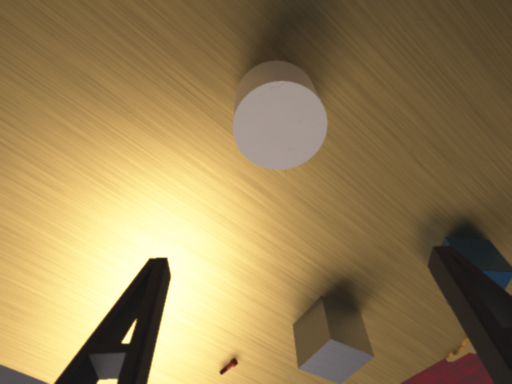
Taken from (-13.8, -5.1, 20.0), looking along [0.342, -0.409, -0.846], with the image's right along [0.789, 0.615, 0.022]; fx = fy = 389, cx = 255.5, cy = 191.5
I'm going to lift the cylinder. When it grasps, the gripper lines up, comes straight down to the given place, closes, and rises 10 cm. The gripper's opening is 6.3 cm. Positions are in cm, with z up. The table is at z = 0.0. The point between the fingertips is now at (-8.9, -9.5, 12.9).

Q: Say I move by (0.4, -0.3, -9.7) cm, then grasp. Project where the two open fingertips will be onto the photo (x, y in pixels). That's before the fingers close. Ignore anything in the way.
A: (209, 128) and (345, 123)

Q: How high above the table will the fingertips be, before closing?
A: 3.2 cm

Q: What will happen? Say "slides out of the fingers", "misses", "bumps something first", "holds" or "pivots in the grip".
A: holds
